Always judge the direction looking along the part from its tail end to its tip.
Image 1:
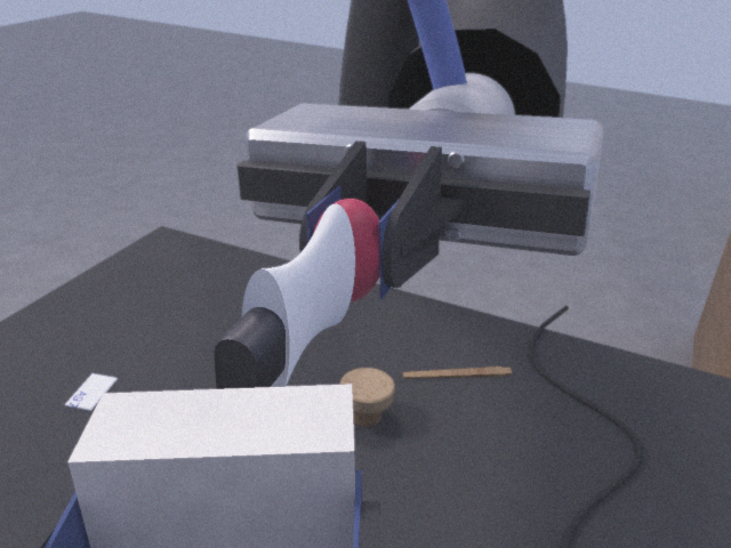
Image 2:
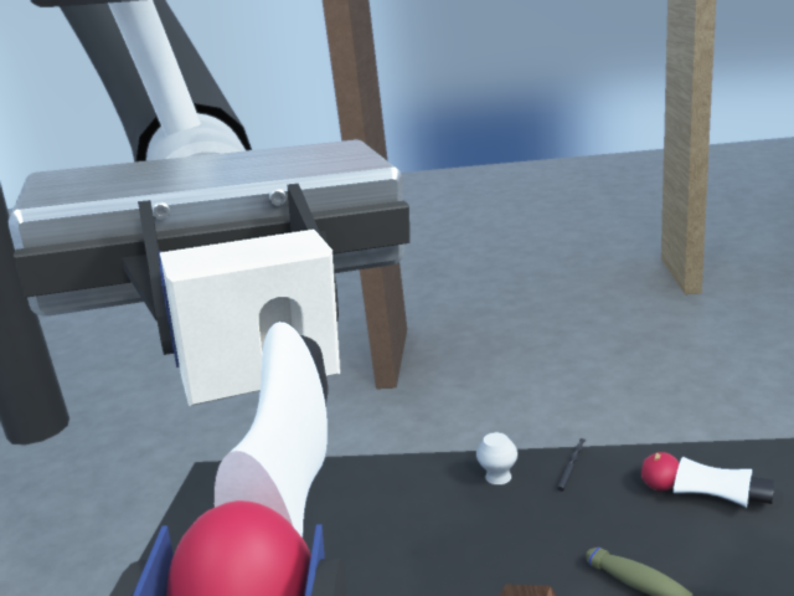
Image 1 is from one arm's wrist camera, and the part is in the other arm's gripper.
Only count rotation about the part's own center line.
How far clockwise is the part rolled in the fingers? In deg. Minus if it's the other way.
-5
